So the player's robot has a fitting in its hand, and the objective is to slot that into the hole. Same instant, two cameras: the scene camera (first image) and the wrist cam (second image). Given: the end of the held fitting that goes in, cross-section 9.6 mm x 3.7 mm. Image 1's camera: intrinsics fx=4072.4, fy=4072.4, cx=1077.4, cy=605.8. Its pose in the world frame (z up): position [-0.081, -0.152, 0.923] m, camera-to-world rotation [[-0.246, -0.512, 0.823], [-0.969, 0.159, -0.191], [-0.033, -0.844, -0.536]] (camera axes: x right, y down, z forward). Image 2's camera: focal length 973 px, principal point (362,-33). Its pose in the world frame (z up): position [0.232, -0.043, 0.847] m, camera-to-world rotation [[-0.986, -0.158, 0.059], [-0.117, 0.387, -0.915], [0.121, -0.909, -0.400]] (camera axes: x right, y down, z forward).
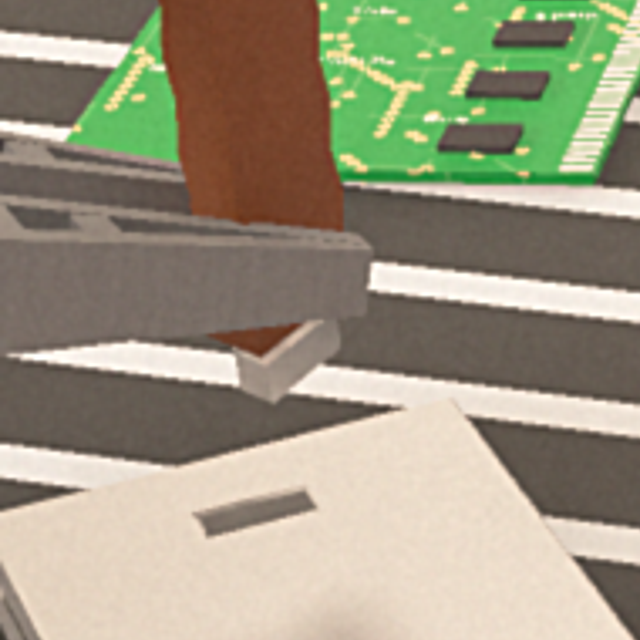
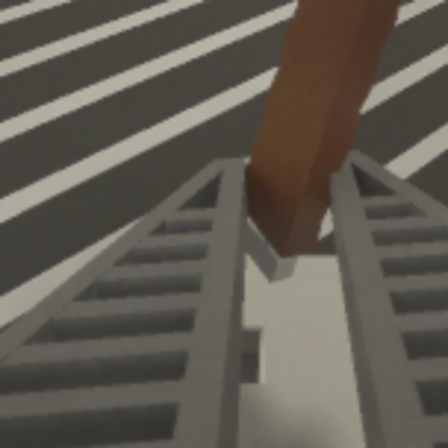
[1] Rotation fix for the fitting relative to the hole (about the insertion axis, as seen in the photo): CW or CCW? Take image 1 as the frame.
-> CW

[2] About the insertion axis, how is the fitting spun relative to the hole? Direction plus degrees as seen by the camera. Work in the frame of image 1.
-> CCW 32.4°

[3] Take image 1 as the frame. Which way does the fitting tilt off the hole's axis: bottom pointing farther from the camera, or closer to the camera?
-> Farther

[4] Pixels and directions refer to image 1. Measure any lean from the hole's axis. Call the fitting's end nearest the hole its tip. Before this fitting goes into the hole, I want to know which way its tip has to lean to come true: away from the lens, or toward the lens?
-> Toward the lens

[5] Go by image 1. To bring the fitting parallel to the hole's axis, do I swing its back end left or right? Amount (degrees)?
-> Left, 0.3 deg

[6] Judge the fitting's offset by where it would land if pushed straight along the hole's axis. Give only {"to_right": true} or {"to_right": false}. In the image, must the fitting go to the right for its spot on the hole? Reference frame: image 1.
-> {"to_right": false}

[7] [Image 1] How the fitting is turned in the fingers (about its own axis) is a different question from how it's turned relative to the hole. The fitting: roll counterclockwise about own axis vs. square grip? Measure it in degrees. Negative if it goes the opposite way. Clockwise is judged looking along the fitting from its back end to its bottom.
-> 31.3
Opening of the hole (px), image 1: (257,510)
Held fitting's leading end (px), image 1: (291,370)
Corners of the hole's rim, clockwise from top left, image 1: (196,514), (305,485), (319,507), (210,535)
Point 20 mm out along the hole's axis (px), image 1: (226,317)
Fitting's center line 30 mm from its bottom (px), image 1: (249,91)
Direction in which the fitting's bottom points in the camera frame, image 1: [-0.01, 0.75, 0.66]
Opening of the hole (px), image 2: (246,354)
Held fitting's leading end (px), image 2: (264,259)
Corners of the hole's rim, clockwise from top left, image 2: (233,328), (261,329), (261,381), (230,381)
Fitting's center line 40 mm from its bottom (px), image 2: (337,32)
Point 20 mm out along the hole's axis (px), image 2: (257,248)
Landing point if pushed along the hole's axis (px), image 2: (256,330)
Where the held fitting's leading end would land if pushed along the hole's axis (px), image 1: (312,504)
